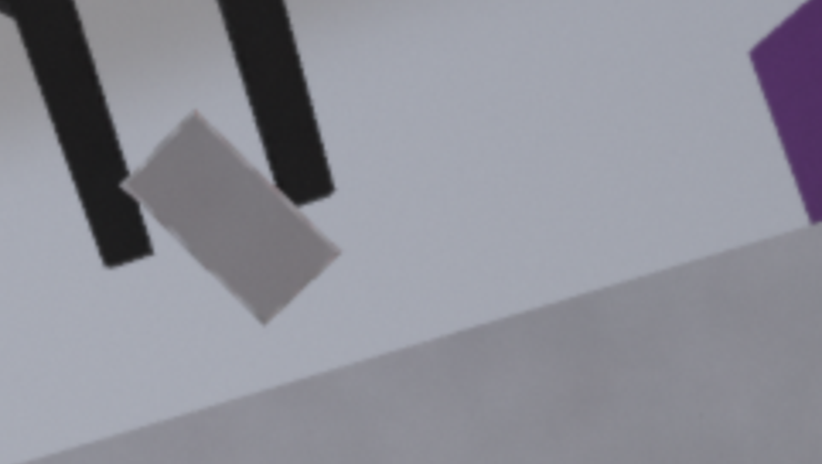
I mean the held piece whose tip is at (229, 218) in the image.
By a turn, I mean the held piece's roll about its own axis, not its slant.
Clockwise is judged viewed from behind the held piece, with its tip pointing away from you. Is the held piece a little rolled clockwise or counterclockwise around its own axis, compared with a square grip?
Clockwise
